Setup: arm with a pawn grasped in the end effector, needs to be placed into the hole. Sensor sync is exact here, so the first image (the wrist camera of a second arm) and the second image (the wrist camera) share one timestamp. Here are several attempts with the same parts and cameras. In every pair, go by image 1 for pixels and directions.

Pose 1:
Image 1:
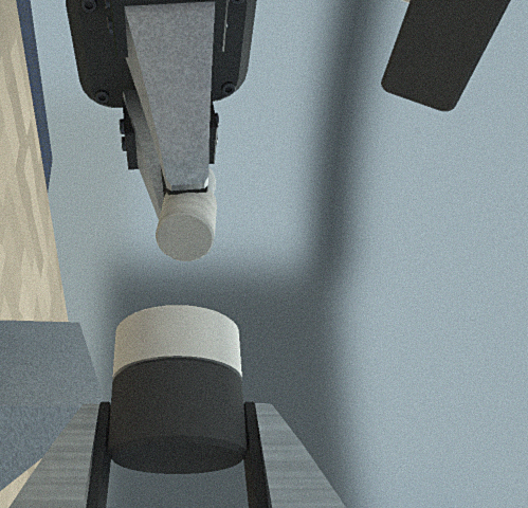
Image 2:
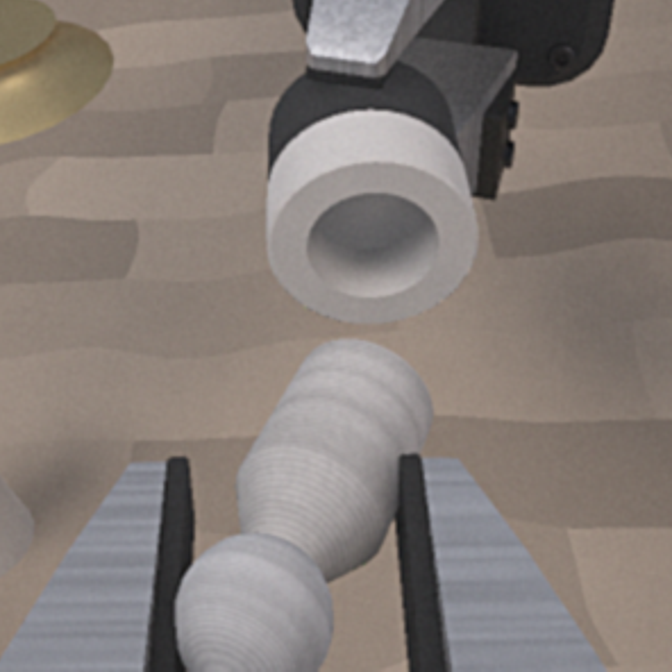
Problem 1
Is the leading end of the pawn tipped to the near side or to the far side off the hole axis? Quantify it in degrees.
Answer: 22° to the near side
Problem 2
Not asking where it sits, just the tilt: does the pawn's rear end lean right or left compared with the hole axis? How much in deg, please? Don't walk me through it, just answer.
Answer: 5° right
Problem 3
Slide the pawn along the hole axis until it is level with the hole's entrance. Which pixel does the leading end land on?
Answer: (185, 338)
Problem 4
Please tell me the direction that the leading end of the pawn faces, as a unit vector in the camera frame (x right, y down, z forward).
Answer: [-0.10, 0.56, -0.83]

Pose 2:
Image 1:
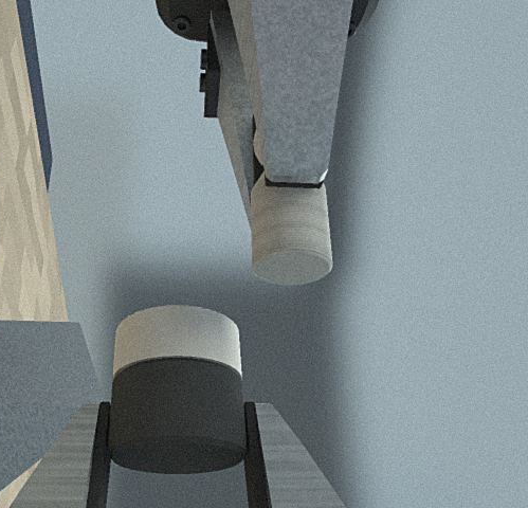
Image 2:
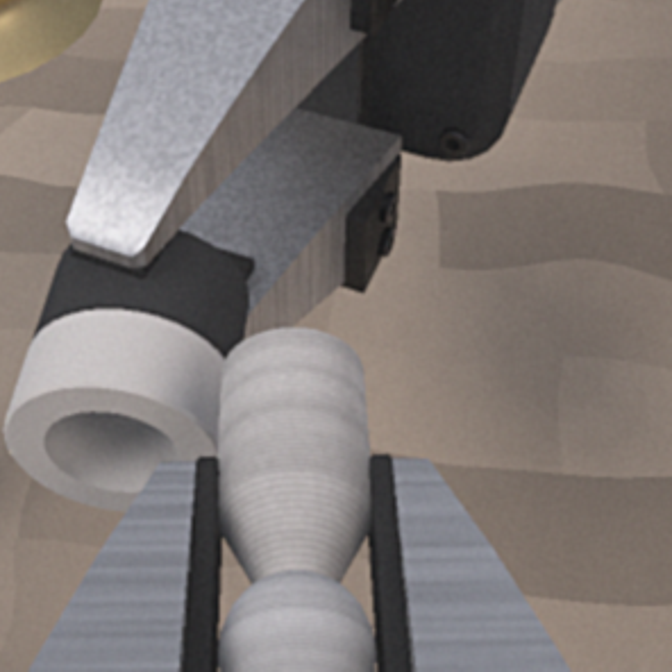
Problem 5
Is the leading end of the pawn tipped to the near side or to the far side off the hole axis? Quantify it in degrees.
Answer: 6° to the far side
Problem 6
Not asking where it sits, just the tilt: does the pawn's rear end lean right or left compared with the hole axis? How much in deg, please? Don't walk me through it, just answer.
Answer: 4° right
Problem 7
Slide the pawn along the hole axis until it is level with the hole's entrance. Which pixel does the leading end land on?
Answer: (293, 281)
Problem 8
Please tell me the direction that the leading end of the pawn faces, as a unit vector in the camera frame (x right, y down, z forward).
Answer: [-0.05, 0.88, -0.47]
